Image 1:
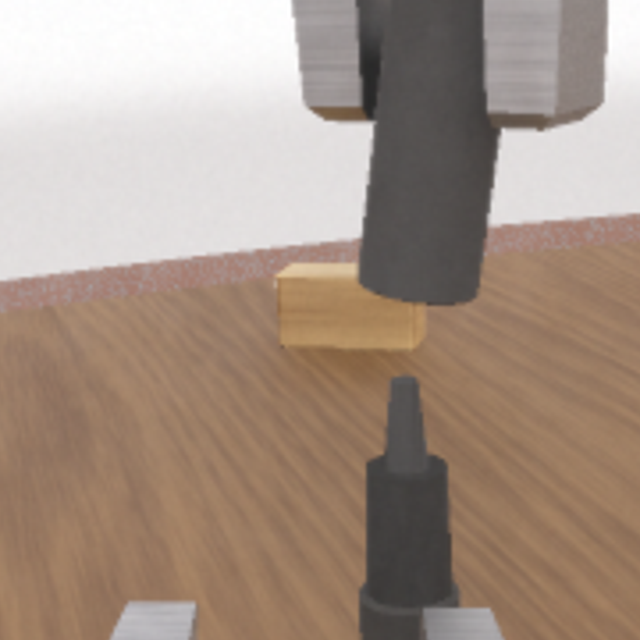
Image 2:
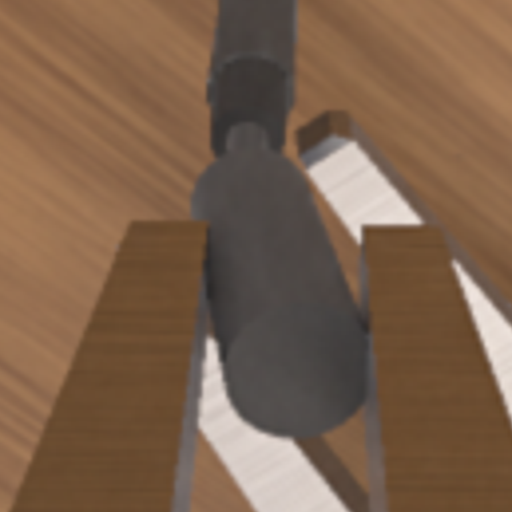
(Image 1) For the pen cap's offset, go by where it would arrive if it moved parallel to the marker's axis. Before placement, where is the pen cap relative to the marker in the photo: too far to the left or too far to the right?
It's too far to the right.
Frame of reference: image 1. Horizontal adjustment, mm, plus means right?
-1.6 mm
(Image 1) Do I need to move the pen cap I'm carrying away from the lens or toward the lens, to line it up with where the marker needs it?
I need to move it toward the lens.
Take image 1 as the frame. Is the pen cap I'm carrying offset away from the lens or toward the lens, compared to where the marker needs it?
It's offset away from the lens.
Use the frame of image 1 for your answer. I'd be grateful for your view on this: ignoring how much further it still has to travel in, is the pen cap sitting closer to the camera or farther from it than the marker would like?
farther
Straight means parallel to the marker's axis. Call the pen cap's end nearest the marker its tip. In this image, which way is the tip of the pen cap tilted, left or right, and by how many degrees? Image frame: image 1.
Left, 8.7 degrees
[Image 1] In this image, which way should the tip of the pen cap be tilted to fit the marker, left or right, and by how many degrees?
Right, 8.7 degrees
